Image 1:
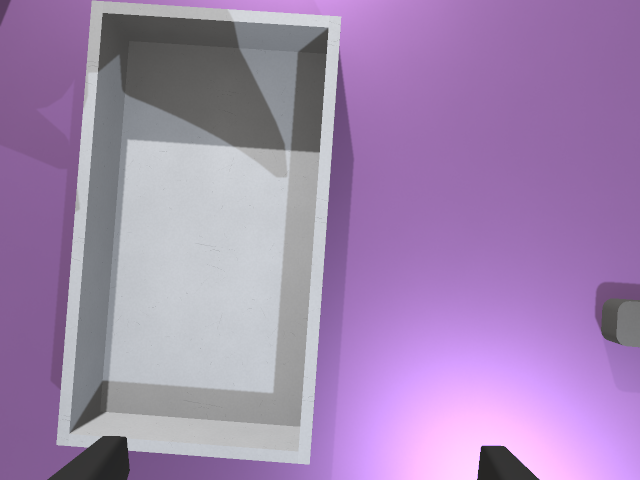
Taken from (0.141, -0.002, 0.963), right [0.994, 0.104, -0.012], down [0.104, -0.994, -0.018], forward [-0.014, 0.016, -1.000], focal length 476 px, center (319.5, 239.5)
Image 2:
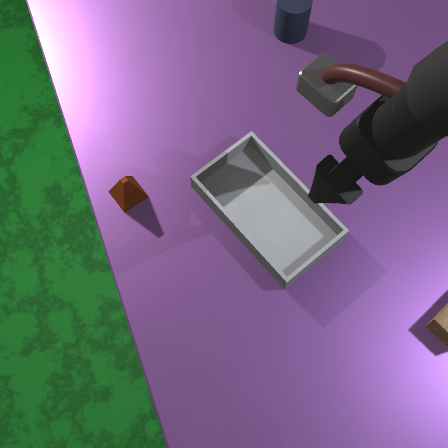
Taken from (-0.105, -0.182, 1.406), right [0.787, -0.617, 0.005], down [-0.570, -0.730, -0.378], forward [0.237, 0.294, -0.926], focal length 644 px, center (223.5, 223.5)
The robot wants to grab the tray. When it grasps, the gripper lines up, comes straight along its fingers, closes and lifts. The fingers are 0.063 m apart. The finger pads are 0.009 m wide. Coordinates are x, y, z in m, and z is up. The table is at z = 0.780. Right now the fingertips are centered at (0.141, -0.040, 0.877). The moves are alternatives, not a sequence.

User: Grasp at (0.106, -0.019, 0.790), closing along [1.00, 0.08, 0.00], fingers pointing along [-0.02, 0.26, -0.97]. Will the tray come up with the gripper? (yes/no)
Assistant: no

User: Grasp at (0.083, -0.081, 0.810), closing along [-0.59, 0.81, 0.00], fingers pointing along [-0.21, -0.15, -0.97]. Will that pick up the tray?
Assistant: No.

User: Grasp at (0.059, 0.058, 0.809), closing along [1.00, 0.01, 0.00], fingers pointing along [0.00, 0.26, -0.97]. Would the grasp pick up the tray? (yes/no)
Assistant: no
